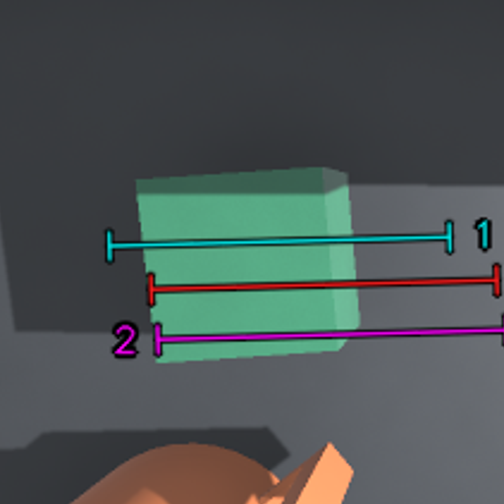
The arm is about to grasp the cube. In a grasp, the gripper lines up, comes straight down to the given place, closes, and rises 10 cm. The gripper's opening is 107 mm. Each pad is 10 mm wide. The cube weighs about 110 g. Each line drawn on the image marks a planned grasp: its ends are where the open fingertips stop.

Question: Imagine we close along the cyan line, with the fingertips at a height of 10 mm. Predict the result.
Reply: It's held firmly, and lifts cleanly.
